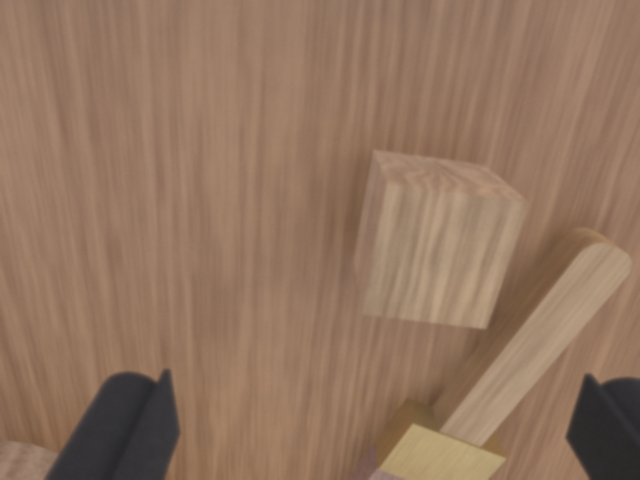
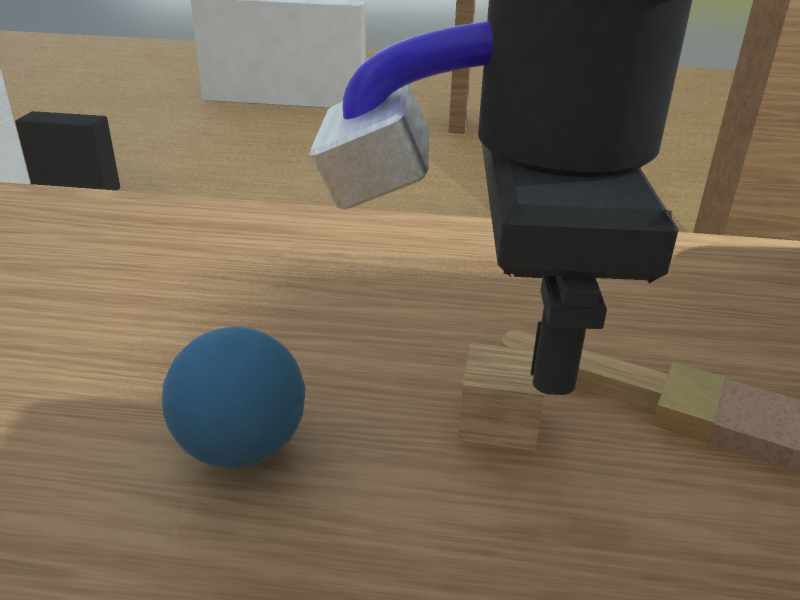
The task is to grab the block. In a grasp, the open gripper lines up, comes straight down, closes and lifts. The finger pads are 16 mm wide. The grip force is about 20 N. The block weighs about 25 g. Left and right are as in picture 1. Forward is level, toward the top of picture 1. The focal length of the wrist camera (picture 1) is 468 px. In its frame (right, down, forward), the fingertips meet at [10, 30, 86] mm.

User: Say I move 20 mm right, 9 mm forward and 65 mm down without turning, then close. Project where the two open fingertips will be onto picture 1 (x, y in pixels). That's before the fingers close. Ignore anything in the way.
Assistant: [299, 223] and [541, 225]

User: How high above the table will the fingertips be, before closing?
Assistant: 8 mm

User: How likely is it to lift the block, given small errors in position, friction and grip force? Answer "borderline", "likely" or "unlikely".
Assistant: likely
